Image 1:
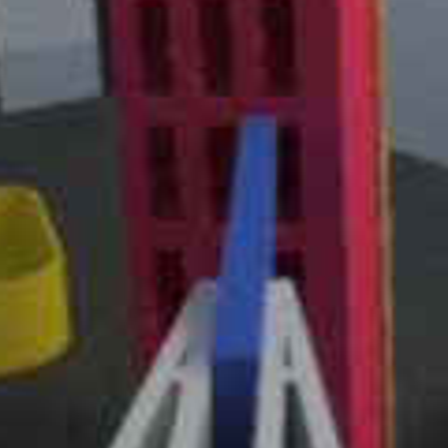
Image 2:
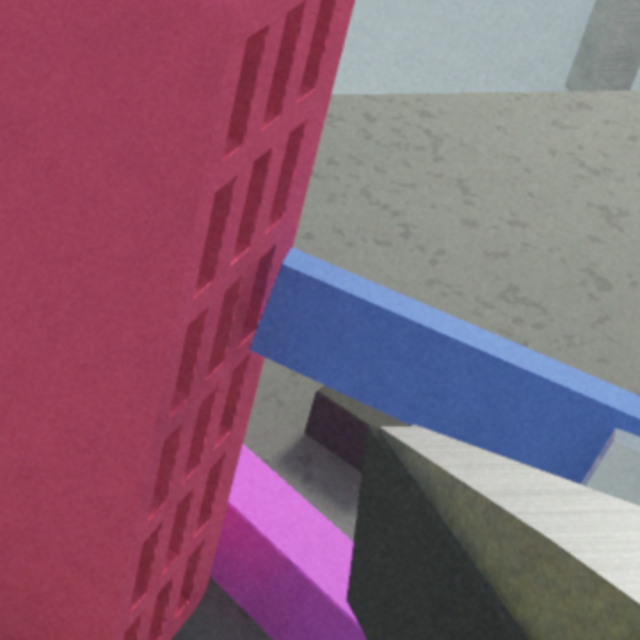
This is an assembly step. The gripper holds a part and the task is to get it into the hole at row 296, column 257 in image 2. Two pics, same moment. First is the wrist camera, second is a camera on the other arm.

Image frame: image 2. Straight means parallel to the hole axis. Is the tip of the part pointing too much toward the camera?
Yes

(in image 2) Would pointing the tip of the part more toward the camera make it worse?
Yes

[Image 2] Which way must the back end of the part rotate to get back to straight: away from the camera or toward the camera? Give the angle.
Toward the camera, 11.1°

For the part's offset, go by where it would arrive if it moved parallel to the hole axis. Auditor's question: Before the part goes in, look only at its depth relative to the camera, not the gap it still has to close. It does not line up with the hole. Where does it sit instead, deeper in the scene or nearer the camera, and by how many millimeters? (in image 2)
Nearer the camera, 6.0 mm

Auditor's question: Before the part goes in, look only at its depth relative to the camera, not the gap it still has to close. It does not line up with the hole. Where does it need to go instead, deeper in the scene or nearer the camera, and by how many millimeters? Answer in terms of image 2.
Deeper in the scene, 6.0 mm

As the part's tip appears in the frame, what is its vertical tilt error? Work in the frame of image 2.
Tip tilted down

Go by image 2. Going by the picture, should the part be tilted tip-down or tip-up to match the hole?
tip-up

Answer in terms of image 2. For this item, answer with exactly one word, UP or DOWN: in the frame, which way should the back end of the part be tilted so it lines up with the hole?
DOWN
